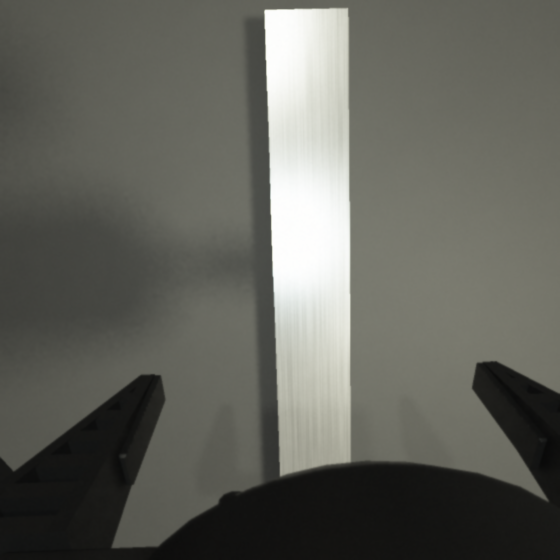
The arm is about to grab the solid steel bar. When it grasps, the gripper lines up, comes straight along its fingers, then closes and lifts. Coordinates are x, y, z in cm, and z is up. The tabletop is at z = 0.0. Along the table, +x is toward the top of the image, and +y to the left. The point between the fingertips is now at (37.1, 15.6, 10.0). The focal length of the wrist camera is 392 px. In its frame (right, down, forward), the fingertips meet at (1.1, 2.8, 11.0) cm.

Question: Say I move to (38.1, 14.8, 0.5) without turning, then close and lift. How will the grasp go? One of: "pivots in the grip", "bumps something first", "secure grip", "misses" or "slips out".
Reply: secure grip

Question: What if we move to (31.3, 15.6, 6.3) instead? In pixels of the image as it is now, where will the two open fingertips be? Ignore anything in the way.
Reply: (196, 490) and (417, 481)

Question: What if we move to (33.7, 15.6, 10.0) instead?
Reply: (168, 499) and (465, 487)

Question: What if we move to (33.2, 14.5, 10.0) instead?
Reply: (208, 513) and (503, 502)

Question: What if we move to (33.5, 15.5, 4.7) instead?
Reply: (204, 418) and (408, 410)

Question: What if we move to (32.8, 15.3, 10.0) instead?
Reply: (180, 527) and (474, 516)

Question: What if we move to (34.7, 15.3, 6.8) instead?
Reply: (200, 415) and (435, 405)

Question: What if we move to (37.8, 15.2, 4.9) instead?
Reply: (209, 321) and (422, 313)
